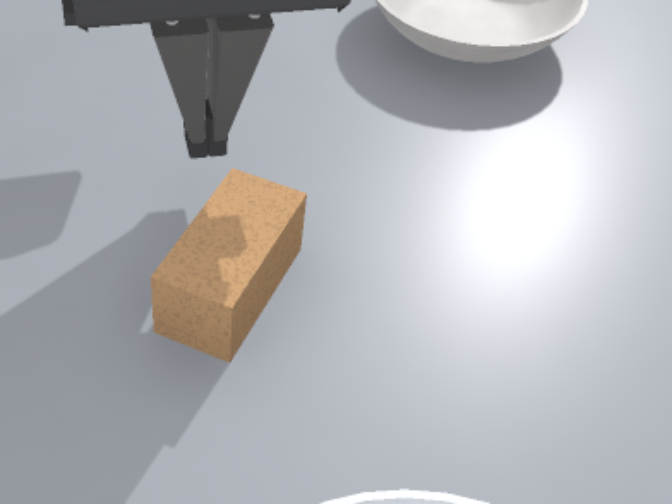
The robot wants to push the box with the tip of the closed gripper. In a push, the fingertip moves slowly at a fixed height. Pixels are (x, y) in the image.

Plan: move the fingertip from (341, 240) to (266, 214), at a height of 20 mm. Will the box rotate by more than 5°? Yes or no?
Yes
